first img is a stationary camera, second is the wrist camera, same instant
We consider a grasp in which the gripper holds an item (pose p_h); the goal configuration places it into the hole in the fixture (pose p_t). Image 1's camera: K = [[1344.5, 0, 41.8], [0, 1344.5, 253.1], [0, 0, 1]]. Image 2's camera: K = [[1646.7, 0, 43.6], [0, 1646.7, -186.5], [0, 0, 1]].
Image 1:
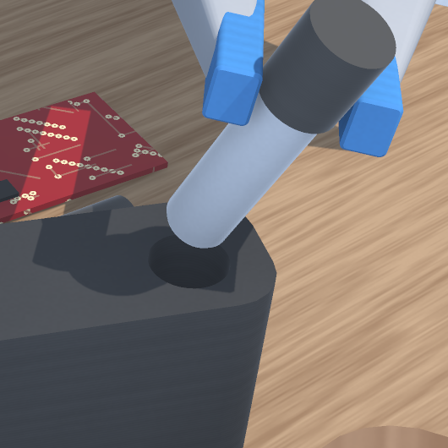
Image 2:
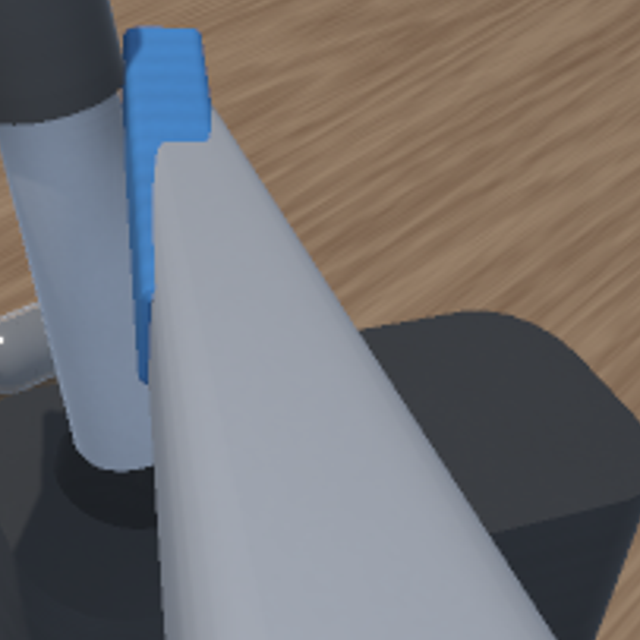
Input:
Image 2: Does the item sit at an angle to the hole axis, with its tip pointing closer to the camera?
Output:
yes
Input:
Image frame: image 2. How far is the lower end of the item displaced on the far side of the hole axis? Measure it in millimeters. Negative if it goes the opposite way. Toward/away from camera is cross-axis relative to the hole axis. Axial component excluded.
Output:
-2.4
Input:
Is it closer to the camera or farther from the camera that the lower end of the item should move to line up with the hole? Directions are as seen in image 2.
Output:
farther
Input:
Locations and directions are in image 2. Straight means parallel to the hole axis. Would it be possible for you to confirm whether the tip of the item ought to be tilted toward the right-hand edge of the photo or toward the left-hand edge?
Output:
It ought to be tilted toward the left-hand edge.
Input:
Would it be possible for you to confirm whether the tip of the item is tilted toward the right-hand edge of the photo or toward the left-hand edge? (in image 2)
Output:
It is tilted toward the right-hand edge.
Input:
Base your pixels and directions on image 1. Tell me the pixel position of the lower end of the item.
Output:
[194, 222]
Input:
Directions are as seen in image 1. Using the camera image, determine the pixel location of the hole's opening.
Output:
[188, 260]
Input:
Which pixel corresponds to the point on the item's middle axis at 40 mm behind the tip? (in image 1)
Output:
[318, 72]
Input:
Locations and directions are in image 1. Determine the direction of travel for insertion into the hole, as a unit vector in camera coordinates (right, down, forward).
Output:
[-0.03, 0.76, 0.65]
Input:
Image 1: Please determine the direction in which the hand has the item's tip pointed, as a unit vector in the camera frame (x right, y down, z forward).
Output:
[-0.36, 0.52, 0.78]
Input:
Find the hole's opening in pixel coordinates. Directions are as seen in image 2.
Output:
[125, 470]
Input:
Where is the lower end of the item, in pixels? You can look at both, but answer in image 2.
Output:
[136, 436]
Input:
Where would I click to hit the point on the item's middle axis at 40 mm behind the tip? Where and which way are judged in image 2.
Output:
[36, 31]
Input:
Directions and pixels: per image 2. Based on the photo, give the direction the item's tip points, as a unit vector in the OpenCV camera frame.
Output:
[0.23, 0.95, 0.19]
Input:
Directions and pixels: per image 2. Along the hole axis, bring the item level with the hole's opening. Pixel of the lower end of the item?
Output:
[125, 489]
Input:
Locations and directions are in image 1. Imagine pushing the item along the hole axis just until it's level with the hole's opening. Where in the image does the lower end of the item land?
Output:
[190, 251]
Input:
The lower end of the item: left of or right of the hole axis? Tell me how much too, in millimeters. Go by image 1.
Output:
right, 0.1 mm
